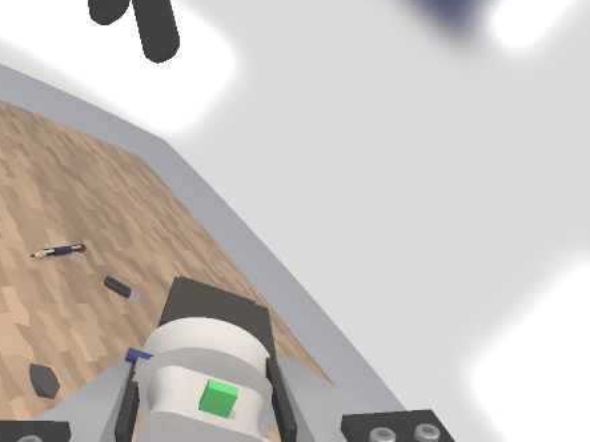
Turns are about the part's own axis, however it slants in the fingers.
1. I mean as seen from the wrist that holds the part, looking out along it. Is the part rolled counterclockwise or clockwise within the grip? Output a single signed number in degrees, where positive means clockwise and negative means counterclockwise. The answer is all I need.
20
